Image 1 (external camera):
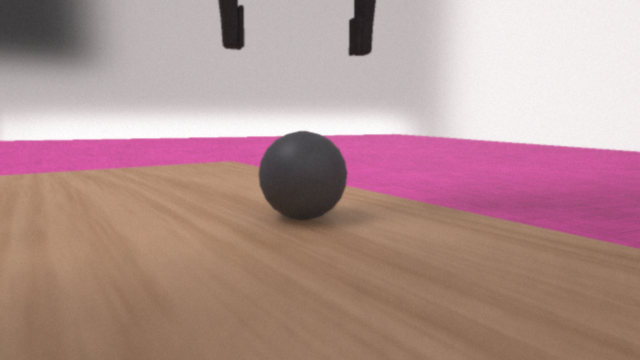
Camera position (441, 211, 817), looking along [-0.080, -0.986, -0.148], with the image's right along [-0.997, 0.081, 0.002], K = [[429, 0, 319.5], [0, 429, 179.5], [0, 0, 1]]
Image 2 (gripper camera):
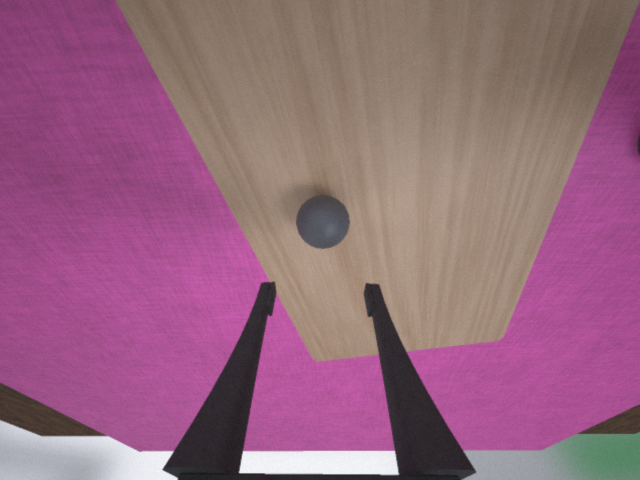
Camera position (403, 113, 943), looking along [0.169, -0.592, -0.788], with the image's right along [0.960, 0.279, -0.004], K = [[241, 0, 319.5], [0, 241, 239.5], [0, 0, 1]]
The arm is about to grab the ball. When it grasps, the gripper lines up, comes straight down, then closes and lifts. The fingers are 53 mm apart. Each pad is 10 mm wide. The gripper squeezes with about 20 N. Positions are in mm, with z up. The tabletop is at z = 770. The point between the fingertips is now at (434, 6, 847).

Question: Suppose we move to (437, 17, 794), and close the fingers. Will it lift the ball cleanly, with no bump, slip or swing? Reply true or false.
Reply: true

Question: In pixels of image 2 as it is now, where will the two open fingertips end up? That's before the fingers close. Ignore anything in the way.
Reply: (293, 223) and (364, 224)

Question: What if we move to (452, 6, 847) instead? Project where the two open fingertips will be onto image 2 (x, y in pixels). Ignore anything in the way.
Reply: (306, 292) and (392, 293)

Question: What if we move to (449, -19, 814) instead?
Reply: (296, 278) and (364, 279)
